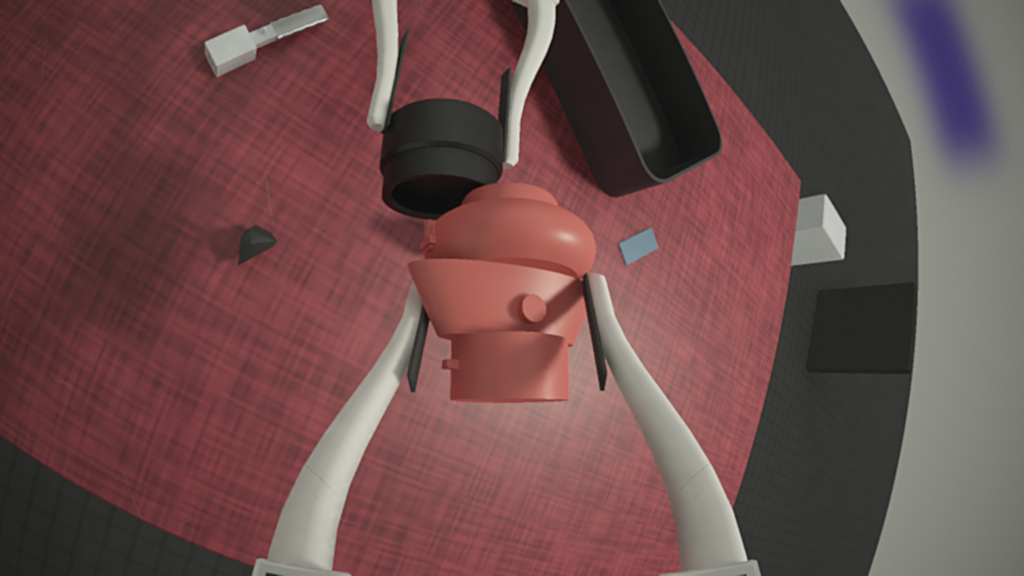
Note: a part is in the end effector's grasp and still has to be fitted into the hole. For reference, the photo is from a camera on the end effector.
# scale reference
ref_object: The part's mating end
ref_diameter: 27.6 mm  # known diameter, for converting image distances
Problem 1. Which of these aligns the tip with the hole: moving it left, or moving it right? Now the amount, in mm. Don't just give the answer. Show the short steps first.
Tip at (509, 203), hole at (439, 199)
Gap along the axis ≈ 1.7 mm
Pushed straight in, it lands at (509, 198)
Its miss has a component of 70.2 px right
Scale that way ≈ 3.45 px/mm
Offset = 70.2 / 3.45 = 20.3 mm
So: left, 20.3 mm
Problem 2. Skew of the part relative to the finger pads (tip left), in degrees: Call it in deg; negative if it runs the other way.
0
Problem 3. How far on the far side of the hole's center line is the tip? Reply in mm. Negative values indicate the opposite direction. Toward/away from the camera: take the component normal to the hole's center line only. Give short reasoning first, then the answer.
Tip at (509, 203), hole at (439, 199)
Gap along the axis ≈ 1.7 mm
Pushed straight in, it lands at (509, 198)
Its miss has a component of 2.9 px towards the camera
Scale that way ≈ 1.38 px/mm
Offset = 2.9 / 1.38 = 2.1 mm
So: -2.1
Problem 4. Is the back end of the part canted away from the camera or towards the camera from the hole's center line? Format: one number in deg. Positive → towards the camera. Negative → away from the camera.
+2
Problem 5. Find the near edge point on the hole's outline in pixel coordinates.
(436, 178)
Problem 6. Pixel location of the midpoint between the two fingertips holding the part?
(508, 280)
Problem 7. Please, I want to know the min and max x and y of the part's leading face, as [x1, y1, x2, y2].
[463, 182, 554, 221]
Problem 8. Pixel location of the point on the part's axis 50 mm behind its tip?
(509, 380)
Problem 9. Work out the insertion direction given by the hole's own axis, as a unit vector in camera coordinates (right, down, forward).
[-0.01, -0.97, 0.23]
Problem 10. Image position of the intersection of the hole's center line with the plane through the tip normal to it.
(438, 205)
